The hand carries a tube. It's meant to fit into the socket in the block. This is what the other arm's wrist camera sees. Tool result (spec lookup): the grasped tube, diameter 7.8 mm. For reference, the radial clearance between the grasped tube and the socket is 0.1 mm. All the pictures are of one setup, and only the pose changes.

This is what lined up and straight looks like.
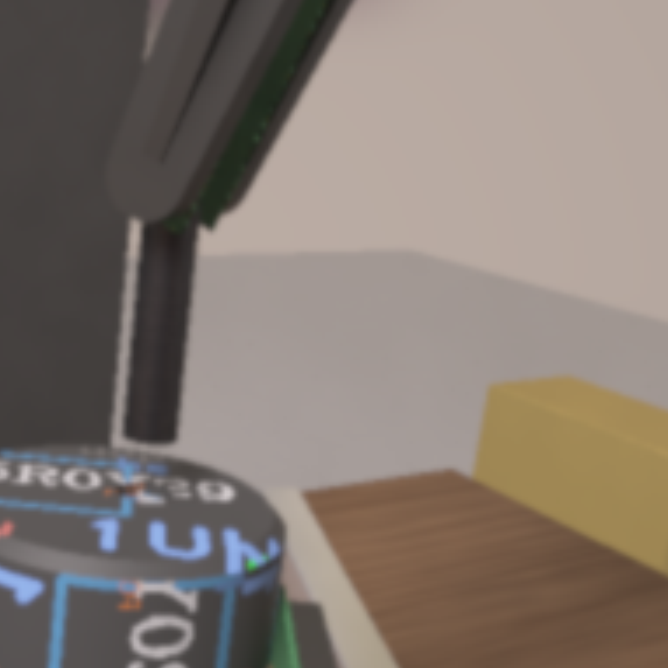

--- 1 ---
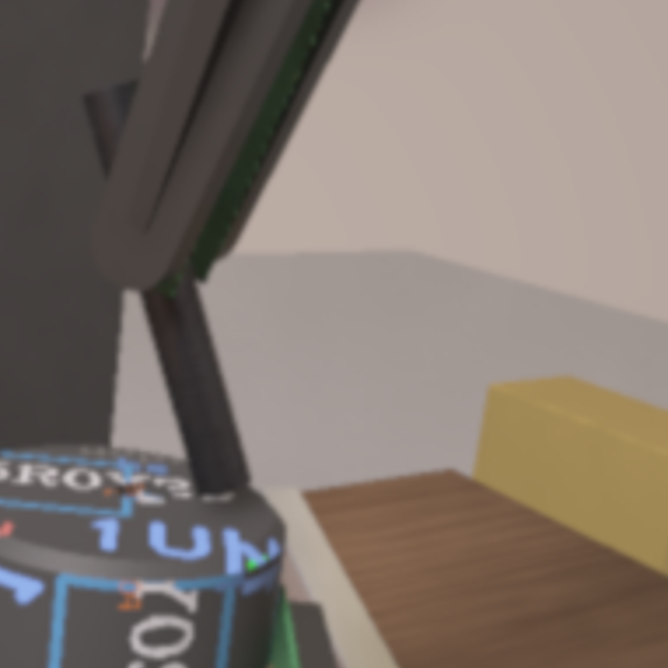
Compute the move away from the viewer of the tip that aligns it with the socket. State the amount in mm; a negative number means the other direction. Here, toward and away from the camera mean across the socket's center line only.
3
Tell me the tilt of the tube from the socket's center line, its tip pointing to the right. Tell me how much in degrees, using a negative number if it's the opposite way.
21
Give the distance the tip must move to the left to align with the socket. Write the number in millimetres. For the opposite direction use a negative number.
11
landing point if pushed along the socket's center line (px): (221, 508)

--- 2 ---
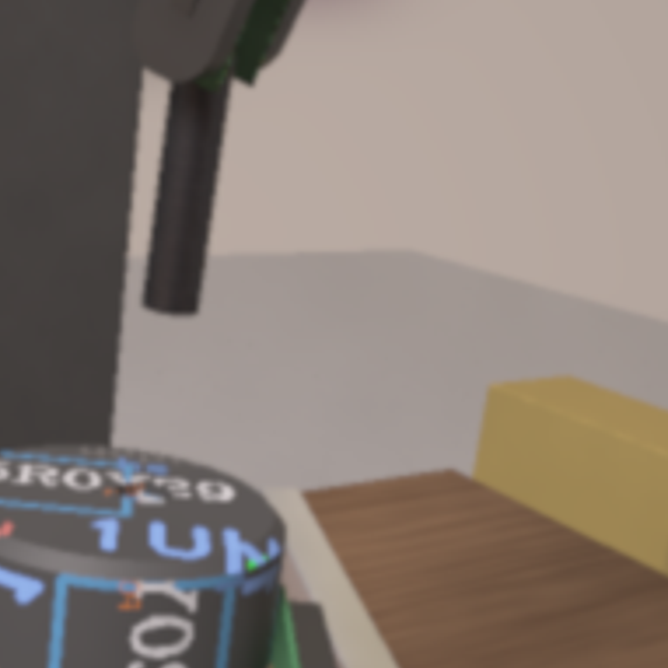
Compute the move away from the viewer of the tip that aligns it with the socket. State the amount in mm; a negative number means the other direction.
1
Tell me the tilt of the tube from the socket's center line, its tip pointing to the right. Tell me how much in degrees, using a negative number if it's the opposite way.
-2
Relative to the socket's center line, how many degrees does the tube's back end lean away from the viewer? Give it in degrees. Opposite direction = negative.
-4
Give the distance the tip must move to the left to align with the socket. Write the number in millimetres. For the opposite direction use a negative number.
1
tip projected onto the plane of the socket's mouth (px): (151, 495)

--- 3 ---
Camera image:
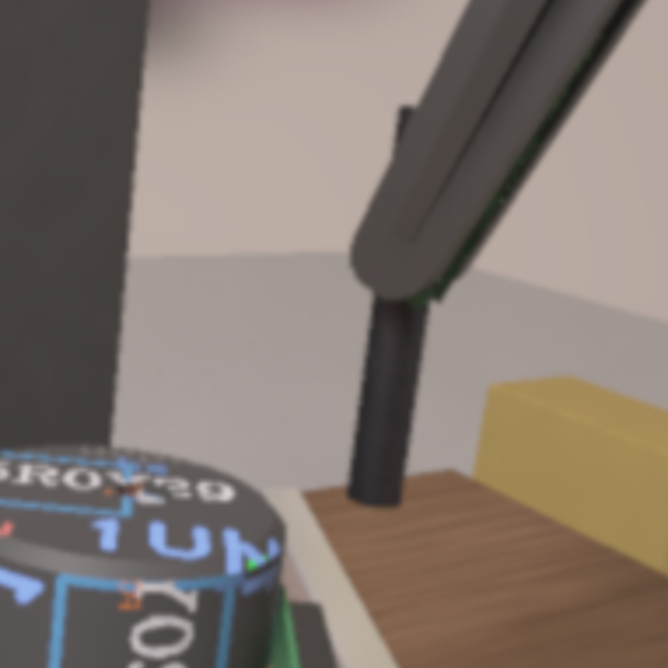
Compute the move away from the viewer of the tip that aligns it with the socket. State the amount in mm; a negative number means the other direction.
-10
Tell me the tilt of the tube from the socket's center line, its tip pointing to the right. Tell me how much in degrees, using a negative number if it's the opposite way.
0
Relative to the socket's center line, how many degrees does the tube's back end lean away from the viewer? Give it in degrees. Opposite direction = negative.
0
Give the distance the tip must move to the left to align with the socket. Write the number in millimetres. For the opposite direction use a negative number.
32
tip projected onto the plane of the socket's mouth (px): (373, 501)

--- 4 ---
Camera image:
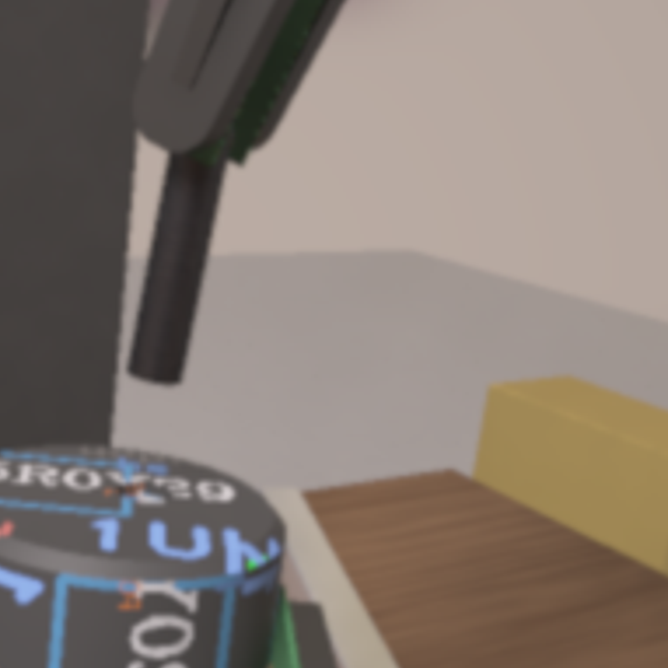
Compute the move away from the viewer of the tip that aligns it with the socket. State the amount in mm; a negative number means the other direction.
1
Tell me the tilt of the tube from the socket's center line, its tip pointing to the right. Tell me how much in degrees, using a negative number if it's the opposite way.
-5
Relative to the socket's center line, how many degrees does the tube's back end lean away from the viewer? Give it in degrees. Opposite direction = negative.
-3
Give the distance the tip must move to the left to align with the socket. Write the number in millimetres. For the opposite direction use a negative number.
0
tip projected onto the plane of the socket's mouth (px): (142, 494)

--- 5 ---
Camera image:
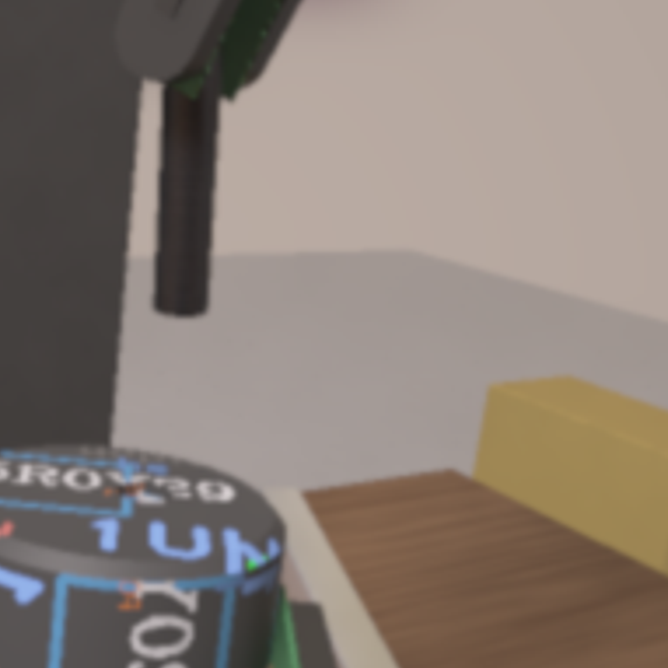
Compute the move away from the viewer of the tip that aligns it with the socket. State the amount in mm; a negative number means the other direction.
-5
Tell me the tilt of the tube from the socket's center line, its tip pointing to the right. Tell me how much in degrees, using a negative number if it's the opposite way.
3
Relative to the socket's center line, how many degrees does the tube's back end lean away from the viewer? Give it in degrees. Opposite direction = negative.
-8
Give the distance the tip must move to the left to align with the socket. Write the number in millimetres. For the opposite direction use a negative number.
3
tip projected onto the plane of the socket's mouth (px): (162, 483)

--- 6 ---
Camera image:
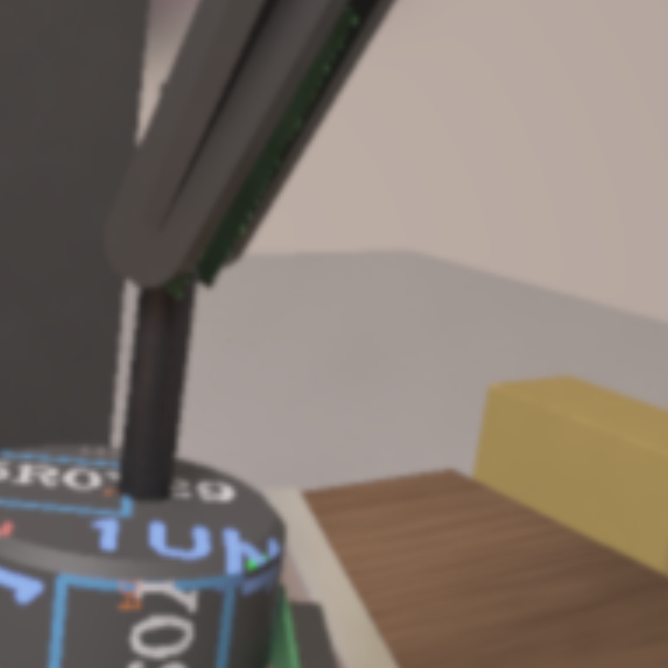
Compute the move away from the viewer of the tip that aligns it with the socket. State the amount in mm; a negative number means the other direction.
0
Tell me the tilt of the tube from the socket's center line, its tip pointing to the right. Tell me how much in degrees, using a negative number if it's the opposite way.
-1
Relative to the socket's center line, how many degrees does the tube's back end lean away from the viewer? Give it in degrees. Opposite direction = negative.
-3
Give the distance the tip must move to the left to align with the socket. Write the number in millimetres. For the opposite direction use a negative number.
0
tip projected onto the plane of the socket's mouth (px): (144, 492)

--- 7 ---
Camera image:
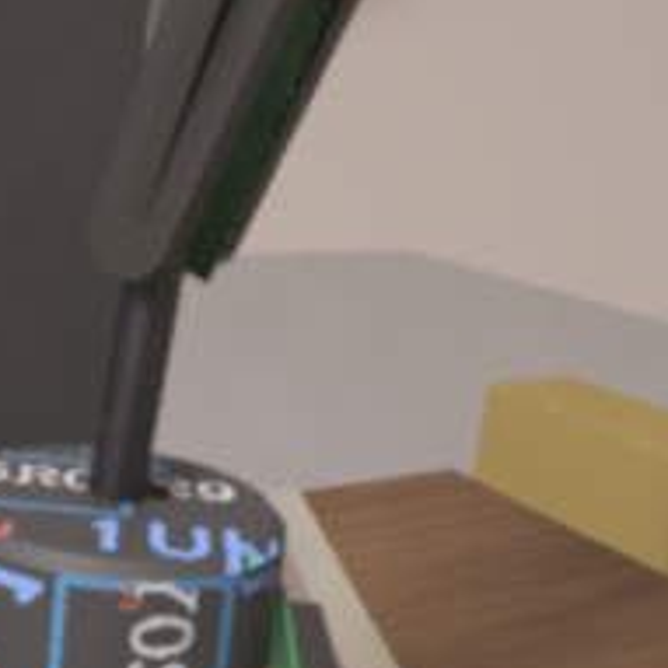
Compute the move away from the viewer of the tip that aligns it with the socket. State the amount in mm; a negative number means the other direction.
5
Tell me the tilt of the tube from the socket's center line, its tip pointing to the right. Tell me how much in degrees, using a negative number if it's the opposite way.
-5
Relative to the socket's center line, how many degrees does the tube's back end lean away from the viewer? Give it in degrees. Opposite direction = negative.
8
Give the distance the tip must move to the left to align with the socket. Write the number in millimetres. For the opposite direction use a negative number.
-4
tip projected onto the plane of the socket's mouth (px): (114, 501)
